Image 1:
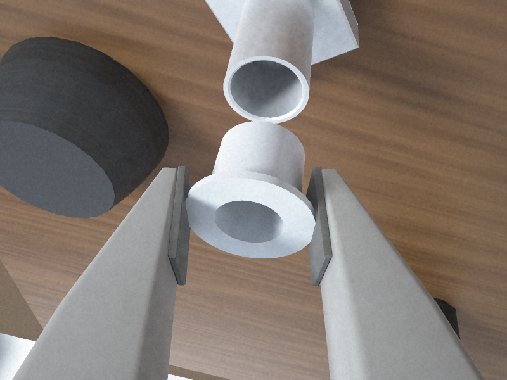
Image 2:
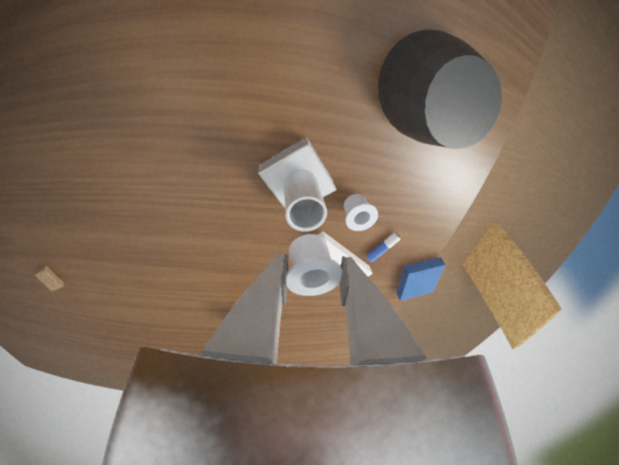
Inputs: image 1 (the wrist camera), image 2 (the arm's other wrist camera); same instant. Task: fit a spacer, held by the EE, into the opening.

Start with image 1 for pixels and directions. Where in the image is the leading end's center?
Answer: [262, 154]
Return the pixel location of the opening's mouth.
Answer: [265, 92]
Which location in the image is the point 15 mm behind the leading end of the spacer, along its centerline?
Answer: [253, 197]
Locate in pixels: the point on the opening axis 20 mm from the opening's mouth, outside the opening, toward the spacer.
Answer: [258, 139]
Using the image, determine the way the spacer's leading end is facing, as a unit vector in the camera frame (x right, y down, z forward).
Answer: [0.15, -0.75, 0.64]
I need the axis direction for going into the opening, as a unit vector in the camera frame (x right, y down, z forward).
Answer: [0.13, -0.81, 0.57]
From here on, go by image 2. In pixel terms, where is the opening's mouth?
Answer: [306, 214]
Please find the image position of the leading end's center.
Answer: [308, 248]
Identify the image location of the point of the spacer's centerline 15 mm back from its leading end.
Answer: [312, 268]
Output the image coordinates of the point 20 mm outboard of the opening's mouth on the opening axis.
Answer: [310, 233]
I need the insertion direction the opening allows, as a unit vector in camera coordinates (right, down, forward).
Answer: [-0.14, -0.61, 0.78]
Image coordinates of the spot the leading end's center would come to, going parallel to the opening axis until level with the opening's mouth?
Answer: [303, 220]
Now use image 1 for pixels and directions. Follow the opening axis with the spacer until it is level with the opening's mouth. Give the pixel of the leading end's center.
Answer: [273, 82]
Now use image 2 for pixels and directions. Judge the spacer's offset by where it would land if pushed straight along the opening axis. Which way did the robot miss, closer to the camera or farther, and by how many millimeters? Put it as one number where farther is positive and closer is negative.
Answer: +4 mm
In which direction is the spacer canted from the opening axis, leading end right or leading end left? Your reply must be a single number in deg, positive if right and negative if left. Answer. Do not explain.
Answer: -1
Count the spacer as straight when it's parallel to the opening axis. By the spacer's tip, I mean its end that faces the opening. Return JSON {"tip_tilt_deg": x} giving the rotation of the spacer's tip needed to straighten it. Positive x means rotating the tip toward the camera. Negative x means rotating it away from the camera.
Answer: {"tip_tilt_deg": -5}
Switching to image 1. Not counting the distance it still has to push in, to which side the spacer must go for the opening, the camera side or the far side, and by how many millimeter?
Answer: To the far side, 4 mm.
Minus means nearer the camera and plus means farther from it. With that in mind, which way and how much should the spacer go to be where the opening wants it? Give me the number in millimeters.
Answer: +4 mm
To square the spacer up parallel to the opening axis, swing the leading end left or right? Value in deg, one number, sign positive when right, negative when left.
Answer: -2
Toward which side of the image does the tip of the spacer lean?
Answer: Right
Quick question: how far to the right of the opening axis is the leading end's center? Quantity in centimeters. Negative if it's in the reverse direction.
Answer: 0.2
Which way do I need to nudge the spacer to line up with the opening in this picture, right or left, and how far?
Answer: Left, 2 mm
